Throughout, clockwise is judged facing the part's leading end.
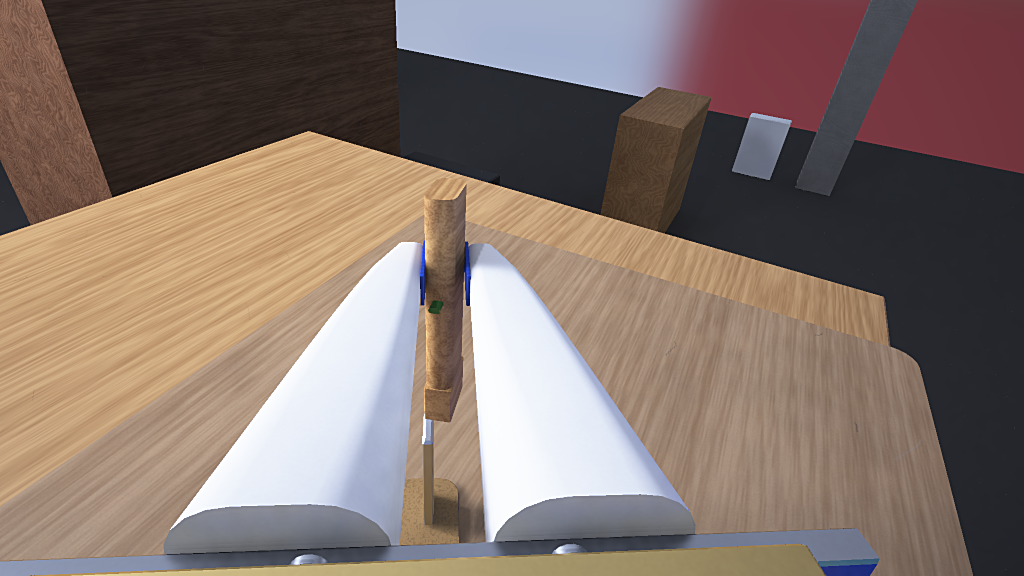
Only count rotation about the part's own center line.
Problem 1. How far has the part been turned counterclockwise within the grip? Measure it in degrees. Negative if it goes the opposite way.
13
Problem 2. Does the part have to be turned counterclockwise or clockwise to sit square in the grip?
Clockwise
